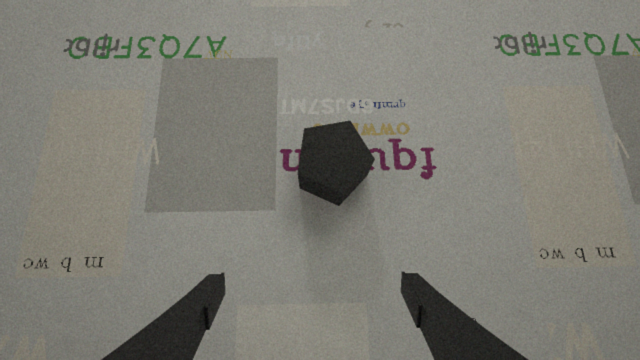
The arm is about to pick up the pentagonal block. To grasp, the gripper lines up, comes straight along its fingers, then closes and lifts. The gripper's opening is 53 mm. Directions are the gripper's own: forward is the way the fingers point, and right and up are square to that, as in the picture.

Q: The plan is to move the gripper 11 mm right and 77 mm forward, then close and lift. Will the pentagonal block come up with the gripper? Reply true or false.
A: false
